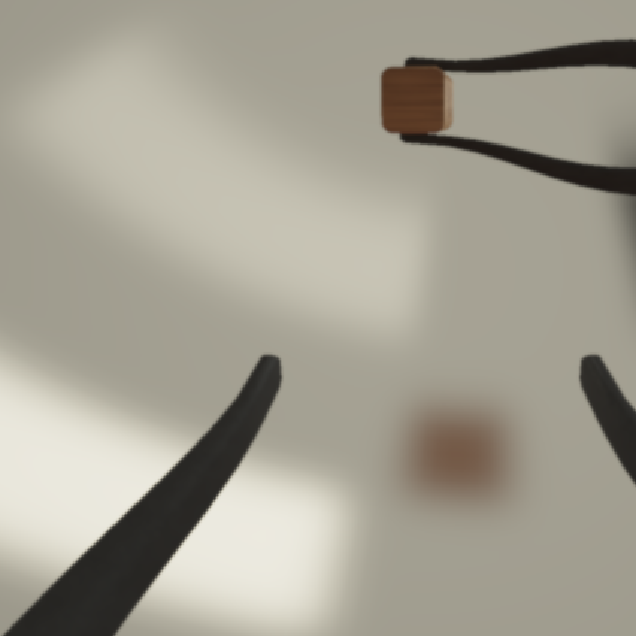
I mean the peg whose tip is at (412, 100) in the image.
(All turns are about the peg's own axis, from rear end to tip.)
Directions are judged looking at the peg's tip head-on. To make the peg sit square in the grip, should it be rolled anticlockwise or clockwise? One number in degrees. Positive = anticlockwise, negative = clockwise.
-5

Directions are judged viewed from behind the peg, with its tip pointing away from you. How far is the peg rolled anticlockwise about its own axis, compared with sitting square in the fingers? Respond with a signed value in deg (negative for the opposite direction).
-5
